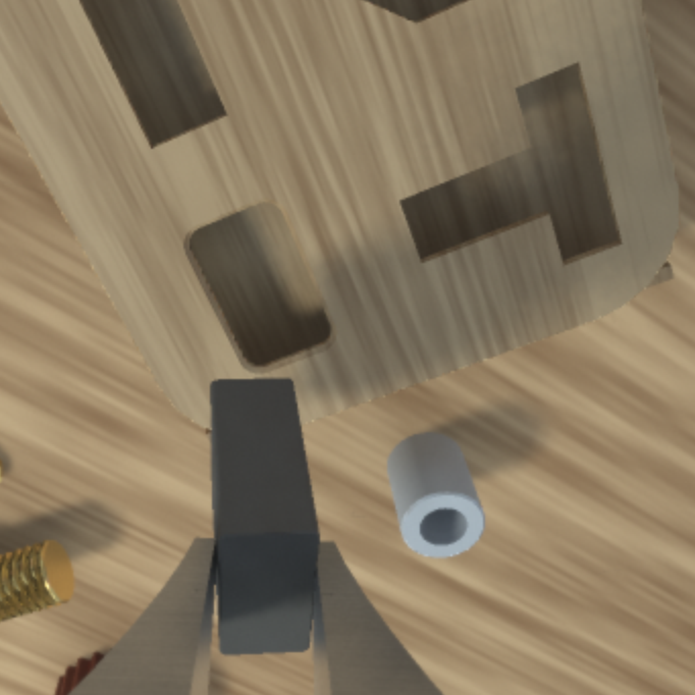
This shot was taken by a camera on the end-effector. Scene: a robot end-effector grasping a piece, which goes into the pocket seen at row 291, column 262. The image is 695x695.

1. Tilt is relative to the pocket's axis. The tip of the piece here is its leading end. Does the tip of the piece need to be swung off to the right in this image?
Yes.

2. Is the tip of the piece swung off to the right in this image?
No.

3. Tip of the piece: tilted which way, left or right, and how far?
4° to the left

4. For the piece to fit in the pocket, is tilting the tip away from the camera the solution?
Yes

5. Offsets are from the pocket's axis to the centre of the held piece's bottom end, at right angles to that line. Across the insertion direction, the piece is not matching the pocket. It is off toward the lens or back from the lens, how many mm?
Back from the lens, 18 mm.

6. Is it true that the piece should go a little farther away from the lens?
No

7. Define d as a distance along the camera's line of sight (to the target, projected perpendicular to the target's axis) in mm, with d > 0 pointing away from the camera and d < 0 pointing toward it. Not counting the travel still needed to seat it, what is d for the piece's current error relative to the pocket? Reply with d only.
18

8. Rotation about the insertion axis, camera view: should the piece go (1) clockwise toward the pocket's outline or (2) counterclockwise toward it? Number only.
2

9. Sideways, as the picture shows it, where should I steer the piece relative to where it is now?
Further right
